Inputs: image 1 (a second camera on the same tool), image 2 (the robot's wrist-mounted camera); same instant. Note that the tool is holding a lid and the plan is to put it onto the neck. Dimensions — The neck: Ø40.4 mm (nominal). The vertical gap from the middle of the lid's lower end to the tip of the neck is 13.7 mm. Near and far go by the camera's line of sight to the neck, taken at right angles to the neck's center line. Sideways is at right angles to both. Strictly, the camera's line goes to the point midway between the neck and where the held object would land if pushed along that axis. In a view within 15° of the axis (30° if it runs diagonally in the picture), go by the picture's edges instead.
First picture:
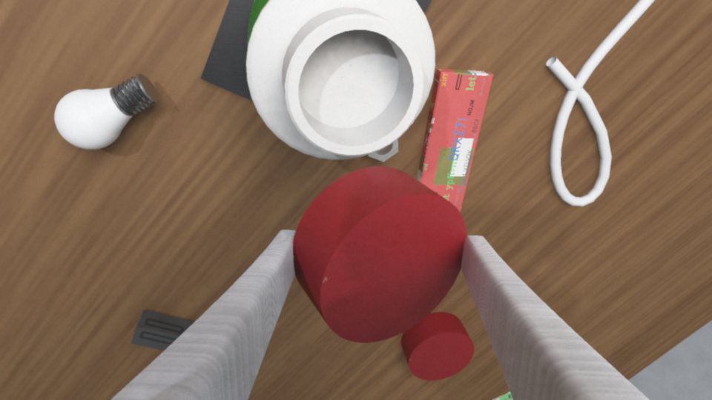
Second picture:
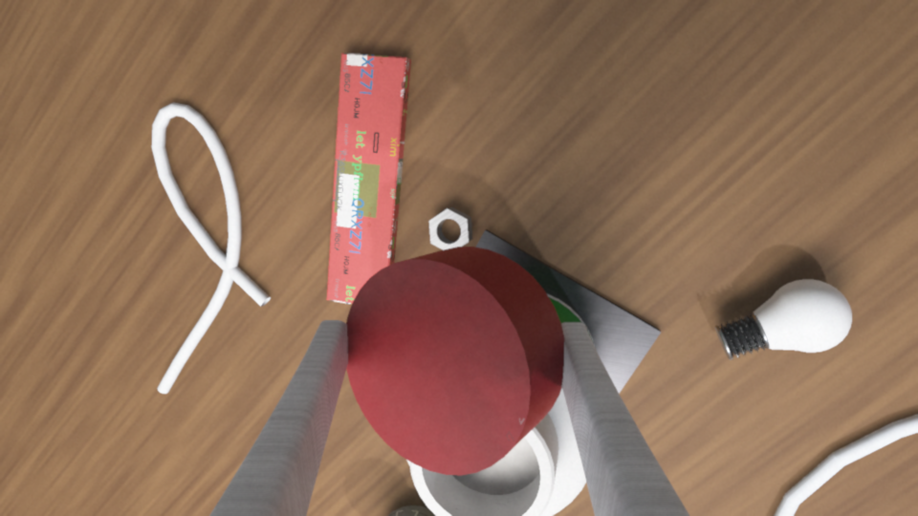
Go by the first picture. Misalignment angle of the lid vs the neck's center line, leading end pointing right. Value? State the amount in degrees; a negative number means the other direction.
-17

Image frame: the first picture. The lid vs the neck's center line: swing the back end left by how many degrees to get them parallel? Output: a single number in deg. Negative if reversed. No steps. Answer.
17

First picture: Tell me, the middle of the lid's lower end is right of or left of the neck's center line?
Left

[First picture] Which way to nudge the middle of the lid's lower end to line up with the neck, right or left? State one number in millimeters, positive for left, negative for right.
-16.6

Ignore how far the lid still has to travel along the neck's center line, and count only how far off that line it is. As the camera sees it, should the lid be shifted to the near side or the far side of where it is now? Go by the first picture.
the near side

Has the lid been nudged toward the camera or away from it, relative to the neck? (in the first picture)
Away from it

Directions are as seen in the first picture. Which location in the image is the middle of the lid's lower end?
(363, 237)

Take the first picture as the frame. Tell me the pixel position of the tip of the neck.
(357, 91)

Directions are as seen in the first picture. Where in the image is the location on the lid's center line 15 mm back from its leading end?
(390, 264)

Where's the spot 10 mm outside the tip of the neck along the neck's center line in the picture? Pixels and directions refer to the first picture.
(364, 102)

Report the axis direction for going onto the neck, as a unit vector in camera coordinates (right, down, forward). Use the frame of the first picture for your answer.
[-0.18, -0.49, 0.85]

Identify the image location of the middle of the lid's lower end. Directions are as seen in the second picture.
(473, 343)

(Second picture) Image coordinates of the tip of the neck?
(479, 471)

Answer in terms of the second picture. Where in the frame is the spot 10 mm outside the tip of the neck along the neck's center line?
(471, 491)

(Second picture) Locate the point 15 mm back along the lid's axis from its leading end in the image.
(439, 362)

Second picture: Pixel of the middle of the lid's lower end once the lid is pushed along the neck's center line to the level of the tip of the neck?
(484, 327)

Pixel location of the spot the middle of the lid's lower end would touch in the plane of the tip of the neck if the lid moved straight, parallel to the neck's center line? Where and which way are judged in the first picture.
(354, 214)
